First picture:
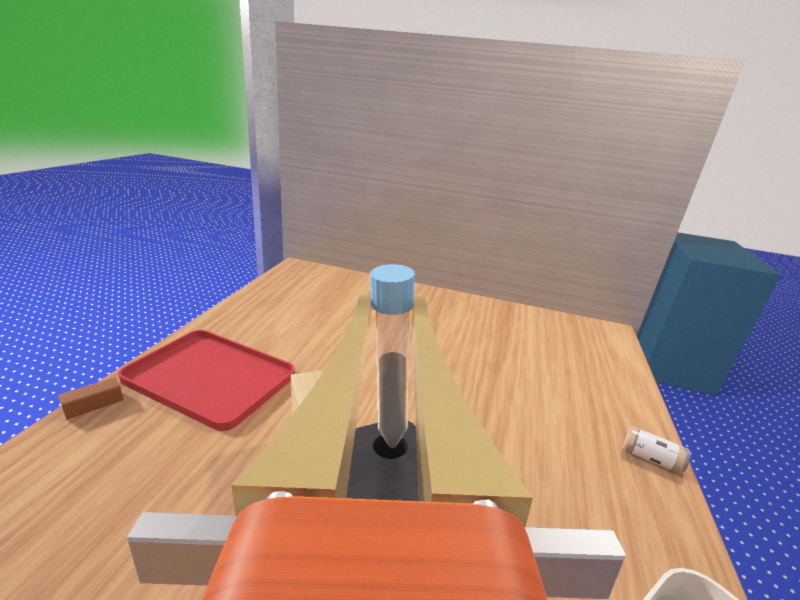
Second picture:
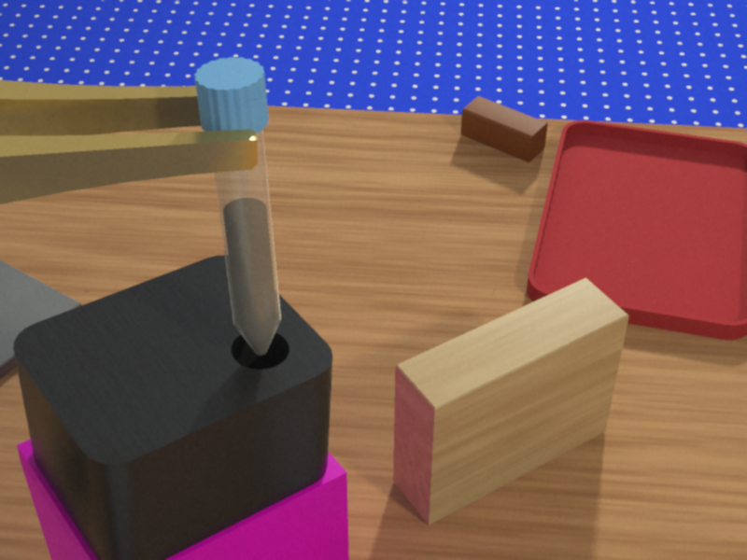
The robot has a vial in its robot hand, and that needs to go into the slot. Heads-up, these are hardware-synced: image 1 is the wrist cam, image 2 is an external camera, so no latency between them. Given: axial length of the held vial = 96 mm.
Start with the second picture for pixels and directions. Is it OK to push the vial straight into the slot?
Not yet. Tilt the vial's tail end 5° right and 3° to the near side, pivoting on its tip. Shift the vial 1.3 mm to the far side. Then guide it straight in.
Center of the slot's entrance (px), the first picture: [390, 445]
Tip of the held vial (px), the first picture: [392, 445]
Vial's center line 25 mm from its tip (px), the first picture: [392, 407]
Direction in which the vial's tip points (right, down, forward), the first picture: [-0.01, 0.89, 0.46]
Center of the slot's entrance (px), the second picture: [260, 349]
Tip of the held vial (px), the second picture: [260, 351]
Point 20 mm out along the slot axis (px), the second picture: [259, 300]
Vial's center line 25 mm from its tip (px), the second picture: [253, 287]
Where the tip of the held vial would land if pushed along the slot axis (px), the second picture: [260, 351]
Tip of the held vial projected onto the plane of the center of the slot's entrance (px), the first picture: [392, 445]

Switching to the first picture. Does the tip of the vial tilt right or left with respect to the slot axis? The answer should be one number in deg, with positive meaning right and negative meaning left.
3

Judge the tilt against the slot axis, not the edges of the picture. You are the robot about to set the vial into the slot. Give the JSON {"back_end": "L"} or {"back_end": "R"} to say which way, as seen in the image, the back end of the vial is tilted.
{"back_end": "L"}

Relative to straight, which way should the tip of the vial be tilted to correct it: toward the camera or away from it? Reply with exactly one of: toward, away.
toward
